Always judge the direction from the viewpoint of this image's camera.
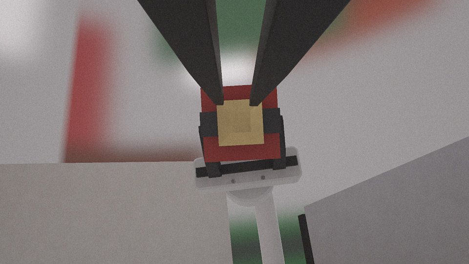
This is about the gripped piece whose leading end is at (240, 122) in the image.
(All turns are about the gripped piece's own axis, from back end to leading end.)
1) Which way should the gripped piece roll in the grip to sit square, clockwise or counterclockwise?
Counterclockwise

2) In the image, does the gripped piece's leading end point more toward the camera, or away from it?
Toward
